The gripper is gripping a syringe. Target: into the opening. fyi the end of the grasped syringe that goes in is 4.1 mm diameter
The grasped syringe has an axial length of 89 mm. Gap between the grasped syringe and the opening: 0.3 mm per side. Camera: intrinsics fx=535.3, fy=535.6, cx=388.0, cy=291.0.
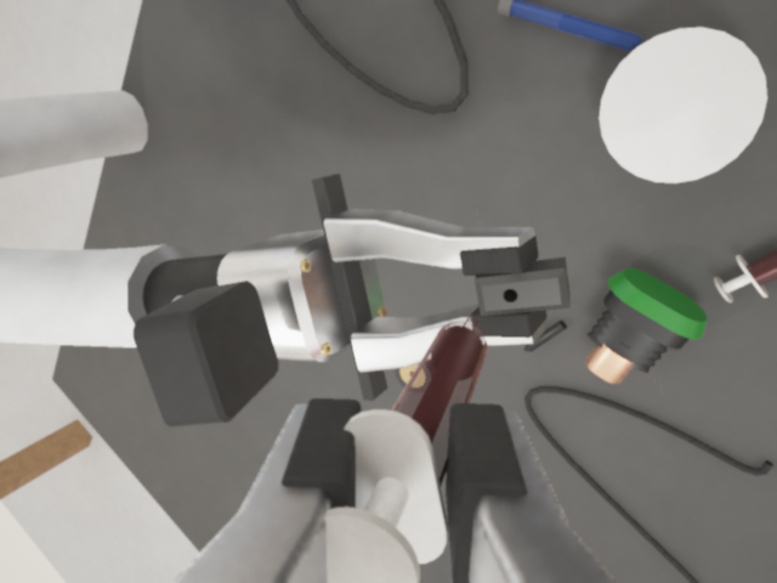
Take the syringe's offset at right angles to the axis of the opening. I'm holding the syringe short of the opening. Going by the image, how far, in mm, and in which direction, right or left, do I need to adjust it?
7.4 mm, right

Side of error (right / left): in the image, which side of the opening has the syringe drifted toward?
Left
